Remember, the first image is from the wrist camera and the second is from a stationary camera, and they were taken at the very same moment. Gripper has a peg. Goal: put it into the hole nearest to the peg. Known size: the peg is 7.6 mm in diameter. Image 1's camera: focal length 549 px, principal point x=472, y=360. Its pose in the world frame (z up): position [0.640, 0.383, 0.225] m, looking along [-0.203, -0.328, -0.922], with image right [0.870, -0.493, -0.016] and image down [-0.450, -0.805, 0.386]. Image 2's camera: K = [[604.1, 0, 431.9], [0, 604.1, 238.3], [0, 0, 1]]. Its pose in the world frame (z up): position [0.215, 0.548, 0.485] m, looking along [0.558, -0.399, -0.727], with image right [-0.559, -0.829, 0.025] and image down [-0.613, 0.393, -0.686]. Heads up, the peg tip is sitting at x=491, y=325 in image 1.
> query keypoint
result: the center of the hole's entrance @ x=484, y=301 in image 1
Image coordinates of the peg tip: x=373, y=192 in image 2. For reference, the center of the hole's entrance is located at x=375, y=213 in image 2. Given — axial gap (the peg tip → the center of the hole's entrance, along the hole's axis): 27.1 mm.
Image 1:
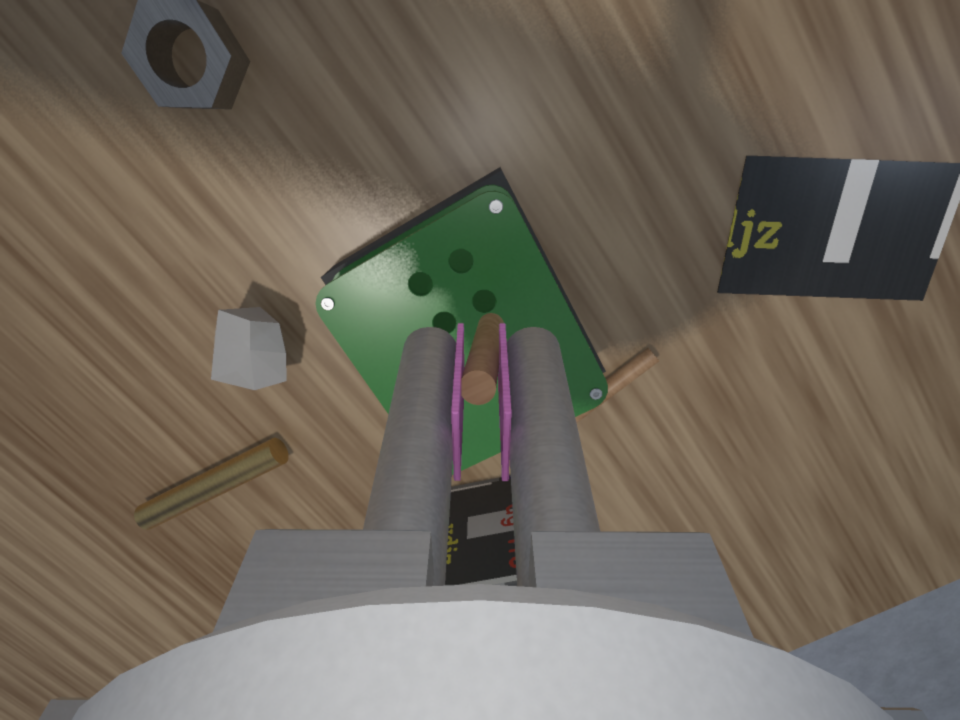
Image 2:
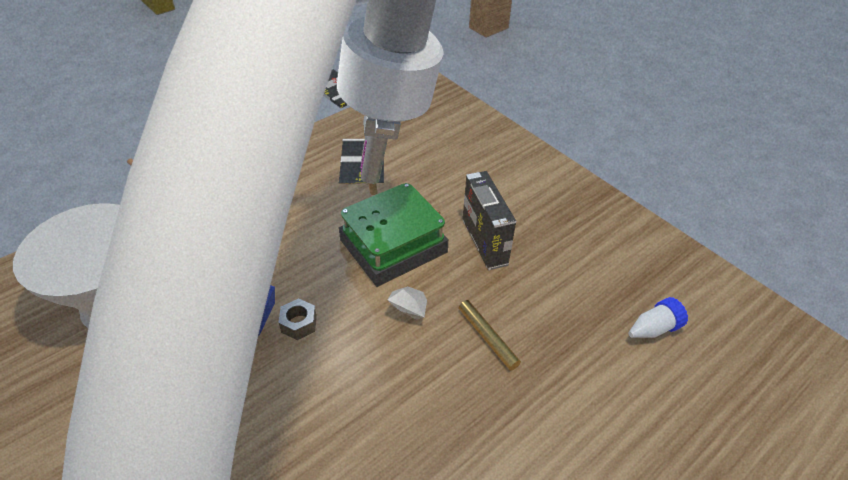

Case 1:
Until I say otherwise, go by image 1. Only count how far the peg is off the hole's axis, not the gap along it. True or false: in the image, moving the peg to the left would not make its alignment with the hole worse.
True
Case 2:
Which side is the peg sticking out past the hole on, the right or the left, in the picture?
right
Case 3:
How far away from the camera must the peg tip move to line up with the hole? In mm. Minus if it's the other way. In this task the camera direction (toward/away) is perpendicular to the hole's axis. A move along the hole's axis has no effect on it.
0.7
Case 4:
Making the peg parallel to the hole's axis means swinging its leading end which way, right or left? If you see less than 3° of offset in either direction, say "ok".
Left
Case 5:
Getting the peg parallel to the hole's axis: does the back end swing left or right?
Right
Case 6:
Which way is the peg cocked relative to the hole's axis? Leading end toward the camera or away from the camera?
Away
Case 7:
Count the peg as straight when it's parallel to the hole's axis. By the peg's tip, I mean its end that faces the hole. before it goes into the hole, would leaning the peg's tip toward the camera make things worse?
no
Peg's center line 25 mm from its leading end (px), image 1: x=485, y=351
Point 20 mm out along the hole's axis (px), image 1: x=484, y=320
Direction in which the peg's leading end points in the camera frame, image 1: [0.09, -0.31, 0.95]
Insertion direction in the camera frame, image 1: [0.02, -0.39, 0.92]
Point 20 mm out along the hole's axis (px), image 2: x=374, y=198
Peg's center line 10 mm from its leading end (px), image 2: x=372, y=185
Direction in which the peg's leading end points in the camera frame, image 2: [0.04, 0.63, 0.78]
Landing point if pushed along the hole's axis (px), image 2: x=375, y=211
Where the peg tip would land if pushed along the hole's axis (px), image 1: x=489, y=299
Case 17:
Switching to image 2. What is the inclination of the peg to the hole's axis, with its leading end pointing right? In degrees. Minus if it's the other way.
4.4
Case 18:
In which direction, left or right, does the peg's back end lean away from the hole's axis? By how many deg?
Left, 4.4°
